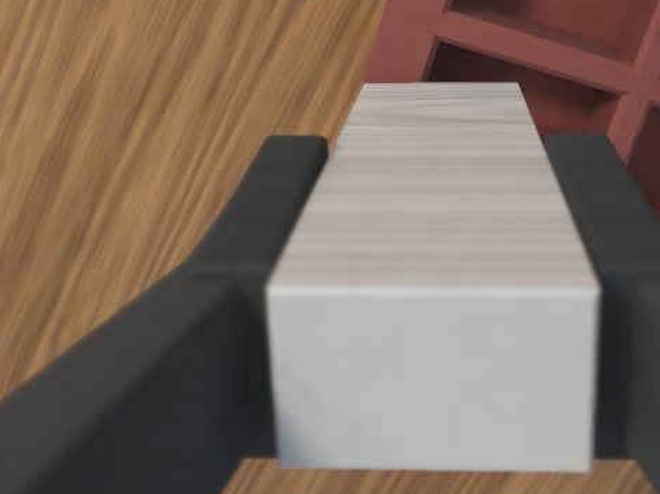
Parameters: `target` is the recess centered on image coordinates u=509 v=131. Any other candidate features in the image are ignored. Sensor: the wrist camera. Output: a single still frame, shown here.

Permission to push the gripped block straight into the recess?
No. Swing the gripped block's rear end 3° away from the viewer, pivoting on its tip. Roll it 18° clockwise, as seen from its rear end. Move the gripped block 12.1 mm to the right. Then guide it straight in.
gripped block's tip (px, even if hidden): (440, 128)
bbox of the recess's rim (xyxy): [401, 42, 622, 215]
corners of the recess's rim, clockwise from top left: (439, 42), (622, 97), (576, 215), (401, 163)
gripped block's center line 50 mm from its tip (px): (437, 248)
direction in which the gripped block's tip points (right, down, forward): [0.04, -0.22, 0.97]
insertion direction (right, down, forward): [0.04, -0.28, 0.96]
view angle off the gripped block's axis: 16°
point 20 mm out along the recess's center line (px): (519, 174)
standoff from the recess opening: 1.6 mm
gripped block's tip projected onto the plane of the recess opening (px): (441, 125)
